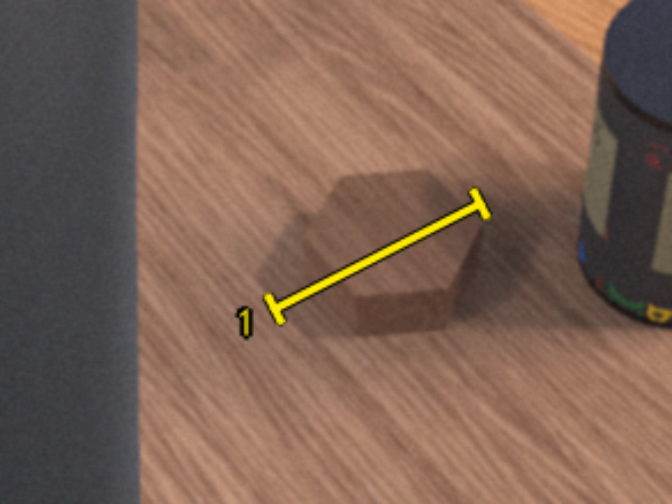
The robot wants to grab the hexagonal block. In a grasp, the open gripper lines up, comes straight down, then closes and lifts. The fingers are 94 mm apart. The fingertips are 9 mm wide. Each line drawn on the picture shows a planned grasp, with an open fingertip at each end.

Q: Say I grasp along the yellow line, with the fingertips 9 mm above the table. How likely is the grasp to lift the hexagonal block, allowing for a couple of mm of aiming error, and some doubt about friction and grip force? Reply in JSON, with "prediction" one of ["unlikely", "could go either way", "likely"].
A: {"prediction": "likely"}
